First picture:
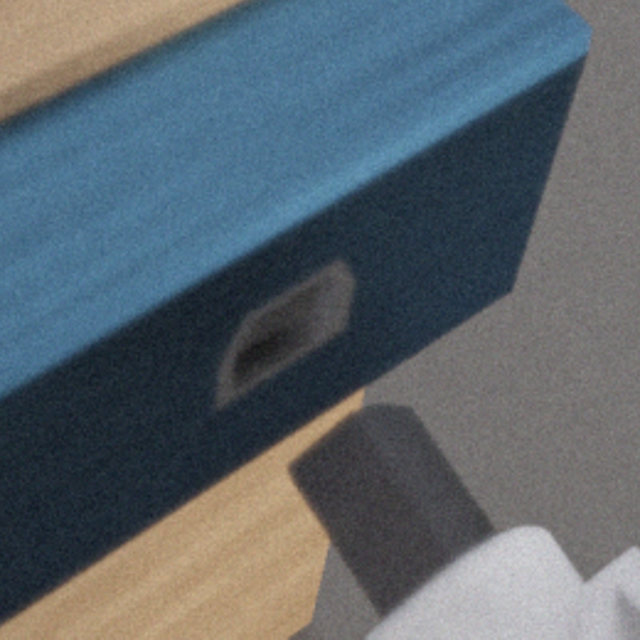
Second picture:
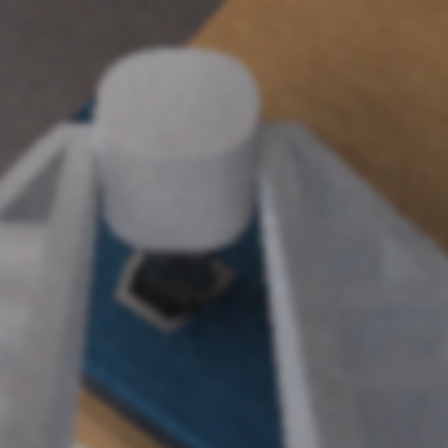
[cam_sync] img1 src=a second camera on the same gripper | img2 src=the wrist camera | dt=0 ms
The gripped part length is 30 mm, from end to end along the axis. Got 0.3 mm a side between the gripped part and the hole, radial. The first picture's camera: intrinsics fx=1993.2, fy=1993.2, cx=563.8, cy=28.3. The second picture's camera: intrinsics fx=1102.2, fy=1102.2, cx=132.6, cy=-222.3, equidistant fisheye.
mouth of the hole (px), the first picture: [287, 328]
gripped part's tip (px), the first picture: [341, 439]
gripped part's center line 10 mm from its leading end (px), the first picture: [427, 568]
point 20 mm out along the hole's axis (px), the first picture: [481, 555]
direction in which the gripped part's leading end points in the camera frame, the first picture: [-0.58, -0.73, 0.37]
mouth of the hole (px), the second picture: [169, 281]
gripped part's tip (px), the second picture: [179, 251]
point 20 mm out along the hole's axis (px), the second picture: [144, 203]
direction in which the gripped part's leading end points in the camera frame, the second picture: [0.04, 0.77, 0.64]
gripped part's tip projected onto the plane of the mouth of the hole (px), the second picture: [187, 280]
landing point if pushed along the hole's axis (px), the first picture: [266, 351]
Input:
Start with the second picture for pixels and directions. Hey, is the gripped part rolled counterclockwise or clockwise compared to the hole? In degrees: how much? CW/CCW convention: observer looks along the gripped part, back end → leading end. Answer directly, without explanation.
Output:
counterclockwise, 39°
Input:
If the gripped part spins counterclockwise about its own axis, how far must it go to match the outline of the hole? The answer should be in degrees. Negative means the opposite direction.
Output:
-39
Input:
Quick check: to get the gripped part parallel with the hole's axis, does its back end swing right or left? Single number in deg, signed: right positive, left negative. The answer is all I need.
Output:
-7
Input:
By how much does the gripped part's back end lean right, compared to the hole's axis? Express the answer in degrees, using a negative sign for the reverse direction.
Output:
7
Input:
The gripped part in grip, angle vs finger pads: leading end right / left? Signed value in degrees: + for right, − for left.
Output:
0
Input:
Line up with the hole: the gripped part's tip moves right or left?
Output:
left
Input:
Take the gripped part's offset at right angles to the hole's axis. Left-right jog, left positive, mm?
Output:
2.0 mm
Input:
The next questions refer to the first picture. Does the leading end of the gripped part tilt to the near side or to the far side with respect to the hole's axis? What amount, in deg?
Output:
near side, 2°
